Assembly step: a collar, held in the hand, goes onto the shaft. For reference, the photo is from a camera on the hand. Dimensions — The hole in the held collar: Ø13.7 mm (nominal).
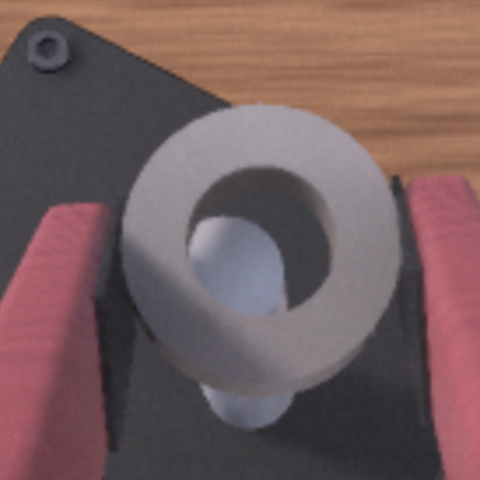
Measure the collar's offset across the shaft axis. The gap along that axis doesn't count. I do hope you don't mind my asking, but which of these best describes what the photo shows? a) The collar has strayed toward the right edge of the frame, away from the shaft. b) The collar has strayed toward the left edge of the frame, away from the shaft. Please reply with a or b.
a

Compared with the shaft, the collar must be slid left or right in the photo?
Left

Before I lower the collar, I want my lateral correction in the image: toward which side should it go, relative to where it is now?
The left.
